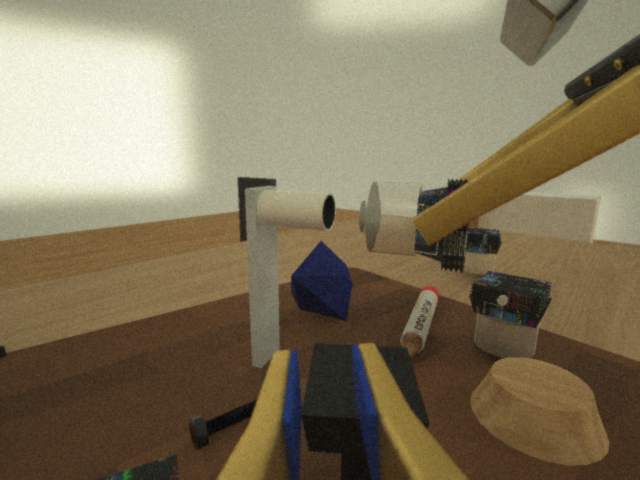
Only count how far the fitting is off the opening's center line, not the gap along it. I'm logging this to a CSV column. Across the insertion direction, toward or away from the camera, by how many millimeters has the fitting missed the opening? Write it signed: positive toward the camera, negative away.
3.9

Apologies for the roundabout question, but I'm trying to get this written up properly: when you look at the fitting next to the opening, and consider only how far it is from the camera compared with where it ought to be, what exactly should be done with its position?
Move it farther from the camera

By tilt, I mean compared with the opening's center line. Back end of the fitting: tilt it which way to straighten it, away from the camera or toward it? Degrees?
Toward the camera, 4°

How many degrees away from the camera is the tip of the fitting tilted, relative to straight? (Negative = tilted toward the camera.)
-4°
